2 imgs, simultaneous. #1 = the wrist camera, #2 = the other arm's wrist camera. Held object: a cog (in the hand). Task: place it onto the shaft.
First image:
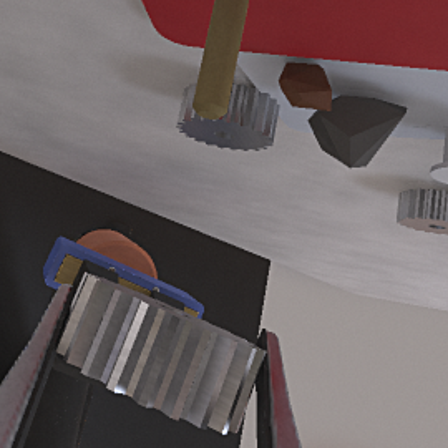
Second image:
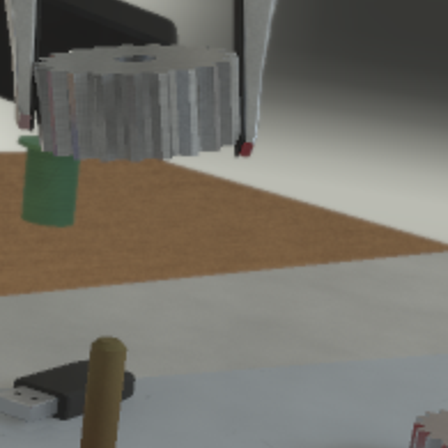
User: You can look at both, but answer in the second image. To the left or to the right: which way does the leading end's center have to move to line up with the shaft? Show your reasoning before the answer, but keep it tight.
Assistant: Leading end at (140, 140), shaft at (109, 339)
Gap along the axis ≈ 41.4 mm
Pushed straight on, it lands at (117, 345)
Its miss has a component of 8.0 px to the right
Scale that way ≈ 4.82 px/mm
Offset = 8.0 / 4.82 = 1.7 mm
So: Left
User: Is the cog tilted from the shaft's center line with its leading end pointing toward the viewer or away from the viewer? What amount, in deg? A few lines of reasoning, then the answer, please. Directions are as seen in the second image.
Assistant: If it were straight, the cog would be seen about 82° from end-on
It's seen about 79° from end-on
Its back end leans 82 - 79 = 3° toward the viewer, so its leading end points away from the viewer
So: 3° away
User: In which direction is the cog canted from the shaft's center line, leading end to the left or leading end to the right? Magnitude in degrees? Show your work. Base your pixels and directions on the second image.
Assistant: Leading end at (140, 140)
10 mm back along its center line: (137, 87)
If it were straight, that would be at (146, 88)
The difference has a component of 8.8 px to the left
At about 5.19 px/mm, that's 8.8 / 5.19 = 1.7 mm
Its back end leans asin(1.7 / 10) = 10° that way, so its leading end points to the right
So: 10° right
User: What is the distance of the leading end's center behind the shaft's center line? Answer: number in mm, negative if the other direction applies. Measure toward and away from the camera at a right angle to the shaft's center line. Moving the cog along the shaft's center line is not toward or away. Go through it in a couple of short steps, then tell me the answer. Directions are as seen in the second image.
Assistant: The second image: leading end at (140, 140), shaft at (109, 339)
The first image: leading end at (173, 310), shaft at (208, 115)
Let g be the gap along the axis, d the offset away from the second image's camera, and s the offset to the right in the second image
s ≈ 1.7 mm
In the second image it looks 39.1 mm out along the axis: 0.97 g + 0.26 d = 39.1
In the first image it looks 40.4 mm out along the axis: 0.95 g - 0.31 d + 0.05 s = 40.4
Solving: g = 41.3 mm, d = -3.6 mm
So: -3.6
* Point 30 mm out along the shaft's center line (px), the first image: (179, 252)
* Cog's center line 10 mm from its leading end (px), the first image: (155, 358)
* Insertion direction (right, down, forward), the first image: [0.22, -0.95, 0.24]
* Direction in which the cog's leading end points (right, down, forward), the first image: [0.39, -0.90, 0.19]
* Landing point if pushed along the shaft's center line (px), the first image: (212, 121)
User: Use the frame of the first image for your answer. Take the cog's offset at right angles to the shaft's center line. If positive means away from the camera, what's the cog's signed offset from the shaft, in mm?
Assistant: +3.5 mm
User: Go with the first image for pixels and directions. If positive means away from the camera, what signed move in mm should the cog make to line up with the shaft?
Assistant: -3.5 mm
